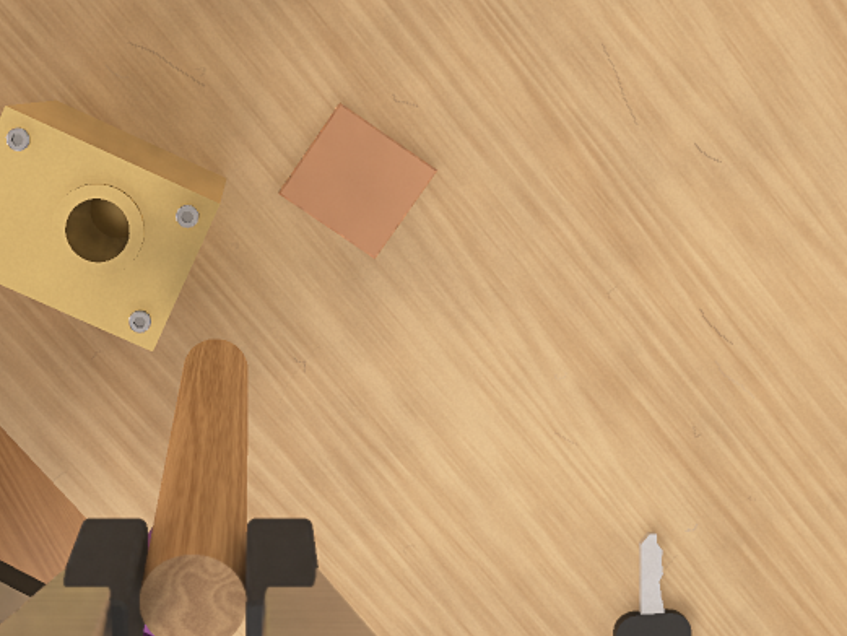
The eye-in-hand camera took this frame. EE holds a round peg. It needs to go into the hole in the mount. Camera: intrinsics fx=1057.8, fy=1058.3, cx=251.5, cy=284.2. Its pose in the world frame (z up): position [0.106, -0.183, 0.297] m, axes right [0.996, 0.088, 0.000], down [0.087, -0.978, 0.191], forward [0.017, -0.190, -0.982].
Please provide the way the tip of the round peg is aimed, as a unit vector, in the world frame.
[-0.01, 0.06, -1.00]
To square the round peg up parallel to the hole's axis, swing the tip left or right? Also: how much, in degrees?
0 deg
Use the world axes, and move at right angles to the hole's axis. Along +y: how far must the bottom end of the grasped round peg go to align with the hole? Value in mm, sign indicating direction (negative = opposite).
26.0
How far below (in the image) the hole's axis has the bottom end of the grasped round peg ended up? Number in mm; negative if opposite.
28.5
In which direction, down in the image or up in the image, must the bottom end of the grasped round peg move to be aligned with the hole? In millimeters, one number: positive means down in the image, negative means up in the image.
-28.5
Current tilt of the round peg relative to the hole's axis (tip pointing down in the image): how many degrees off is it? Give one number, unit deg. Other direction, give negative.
-3
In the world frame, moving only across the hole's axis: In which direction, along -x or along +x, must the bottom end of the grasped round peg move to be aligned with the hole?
-x
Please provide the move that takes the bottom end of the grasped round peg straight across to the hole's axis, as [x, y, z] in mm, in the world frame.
[-29.0, 26.0, 0.0]
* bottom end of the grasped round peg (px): (215, 369)
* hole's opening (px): (97, 230)
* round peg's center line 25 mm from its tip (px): (211, 411)
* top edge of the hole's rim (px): (96, 198)
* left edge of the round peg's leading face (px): (183, 369)
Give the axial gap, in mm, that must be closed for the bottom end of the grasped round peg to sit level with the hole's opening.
Hard to tell when looking along the axis: probably 0 to 18 mm. A look from the side would help.
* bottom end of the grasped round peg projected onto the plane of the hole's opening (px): (217, 354)
